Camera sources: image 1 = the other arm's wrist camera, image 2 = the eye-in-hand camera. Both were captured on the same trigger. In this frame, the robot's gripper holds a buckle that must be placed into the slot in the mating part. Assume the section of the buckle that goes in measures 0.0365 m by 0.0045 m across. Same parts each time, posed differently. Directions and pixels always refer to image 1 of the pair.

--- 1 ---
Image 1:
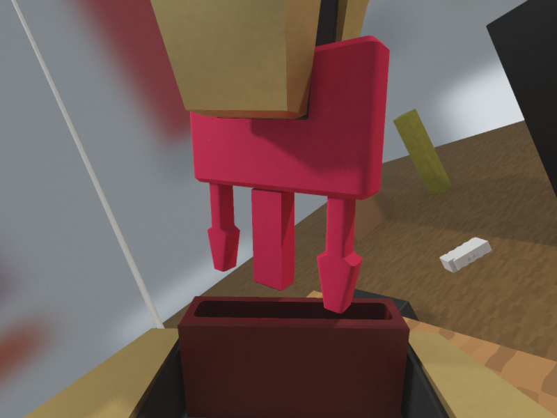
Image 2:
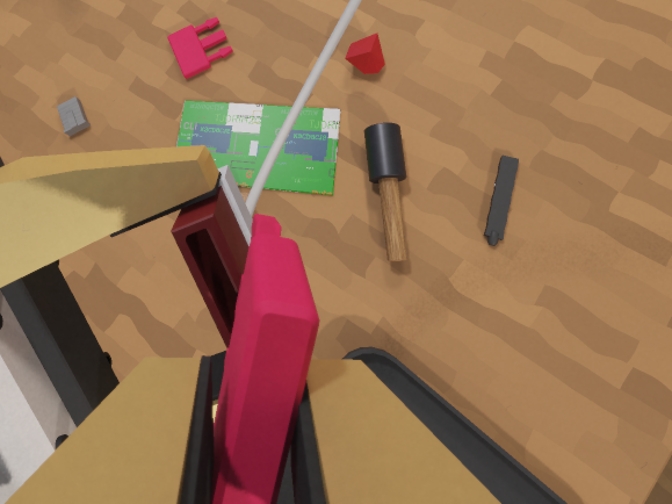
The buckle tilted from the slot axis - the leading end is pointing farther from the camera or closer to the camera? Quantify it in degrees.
Closer, 2°

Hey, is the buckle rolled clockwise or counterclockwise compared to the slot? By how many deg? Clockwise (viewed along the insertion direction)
Clockwise, 34°

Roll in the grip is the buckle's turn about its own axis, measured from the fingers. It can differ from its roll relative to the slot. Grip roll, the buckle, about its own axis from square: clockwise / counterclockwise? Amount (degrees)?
Clockwise, 11°
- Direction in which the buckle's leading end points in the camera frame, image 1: [0.01, 0.98, 0.22]

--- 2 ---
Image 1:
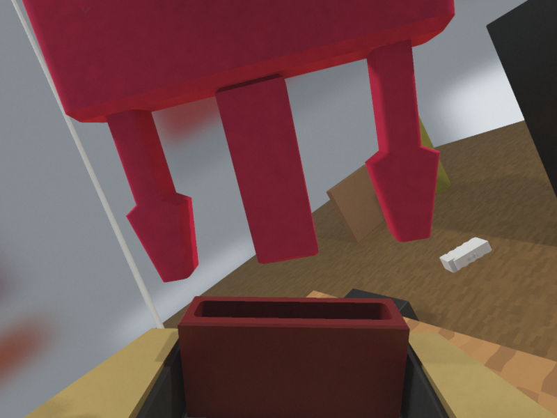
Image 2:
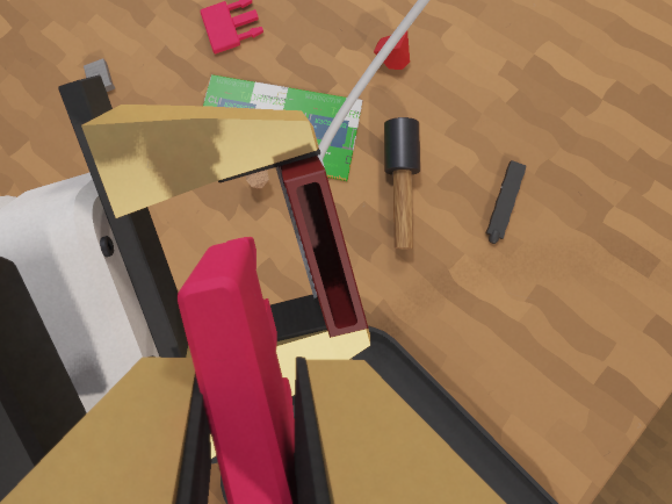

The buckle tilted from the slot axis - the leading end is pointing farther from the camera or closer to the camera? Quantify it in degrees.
0°

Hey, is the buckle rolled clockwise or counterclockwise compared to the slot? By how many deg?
Clockwise, 2°

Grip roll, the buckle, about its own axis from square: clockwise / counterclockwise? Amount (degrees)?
Counterclockwise, 13°
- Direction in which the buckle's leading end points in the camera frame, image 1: [0.21, 0.95, 0.24]

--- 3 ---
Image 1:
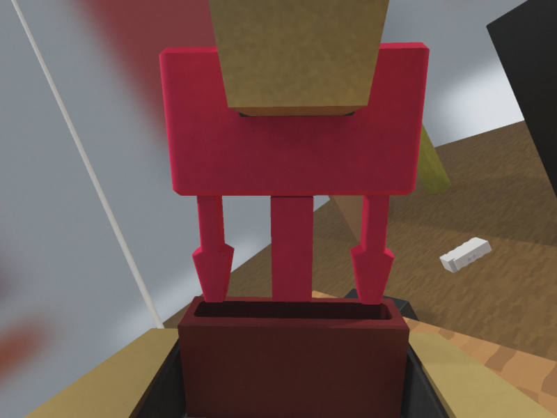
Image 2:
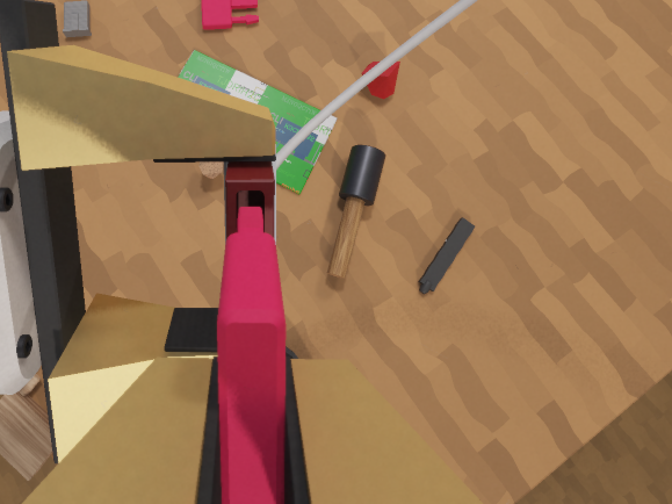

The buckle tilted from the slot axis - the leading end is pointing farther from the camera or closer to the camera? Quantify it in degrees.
0°

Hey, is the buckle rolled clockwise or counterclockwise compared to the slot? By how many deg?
0°

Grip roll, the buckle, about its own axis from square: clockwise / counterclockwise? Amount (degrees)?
0°
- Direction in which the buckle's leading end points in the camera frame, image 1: [0.01, 0.97, 0.25]

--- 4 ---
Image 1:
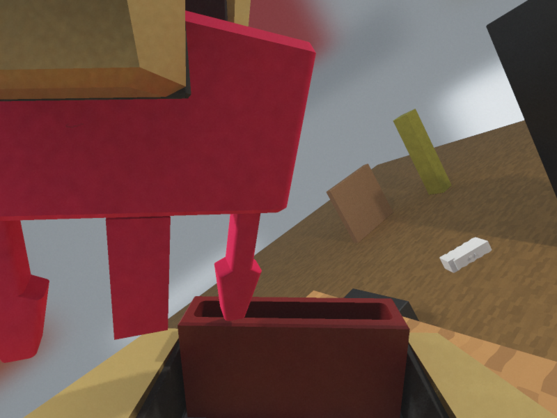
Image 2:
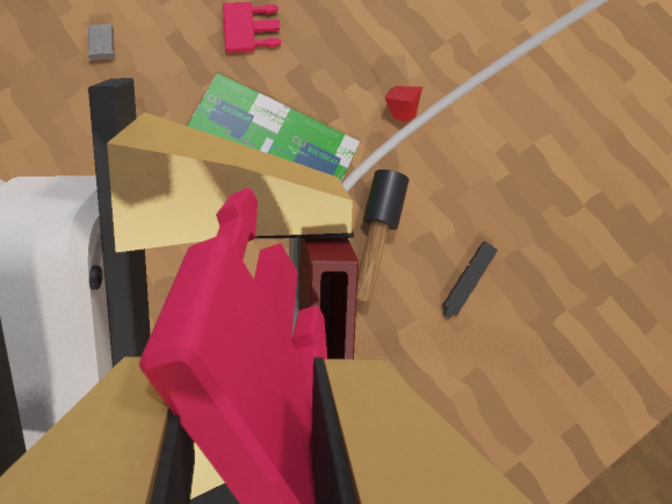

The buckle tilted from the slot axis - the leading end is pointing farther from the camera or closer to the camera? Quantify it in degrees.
Farther, 11°

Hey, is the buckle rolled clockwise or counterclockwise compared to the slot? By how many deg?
Counterclockwise, 27°

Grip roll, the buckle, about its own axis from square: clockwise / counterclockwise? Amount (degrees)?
Counterclockwise, 27°
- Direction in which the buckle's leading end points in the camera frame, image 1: [-0.16, 0.91, 0.39]

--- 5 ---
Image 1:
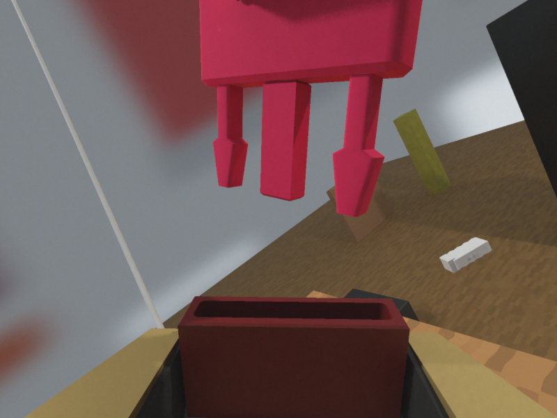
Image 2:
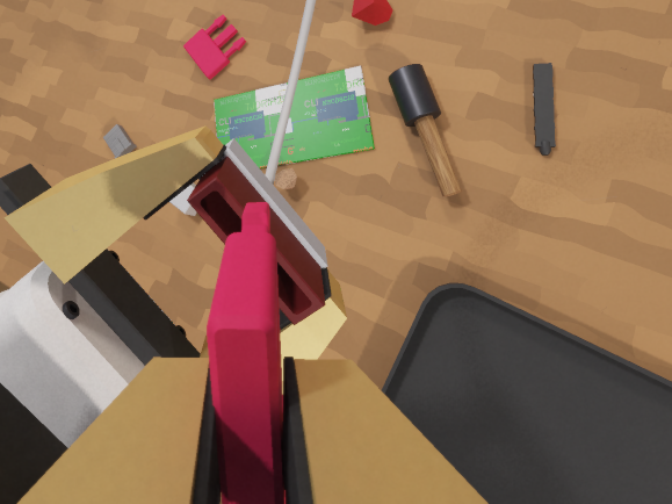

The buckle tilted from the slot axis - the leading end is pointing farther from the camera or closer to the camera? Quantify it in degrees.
Farther, 1°

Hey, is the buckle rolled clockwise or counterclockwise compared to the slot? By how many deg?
Clockwise, 37°

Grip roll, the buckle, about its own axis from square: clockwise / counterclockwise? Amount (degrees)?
Counterclockwise, 3°
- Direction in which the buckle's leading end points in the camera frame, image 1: [-0.04, 0.96, 0.26]
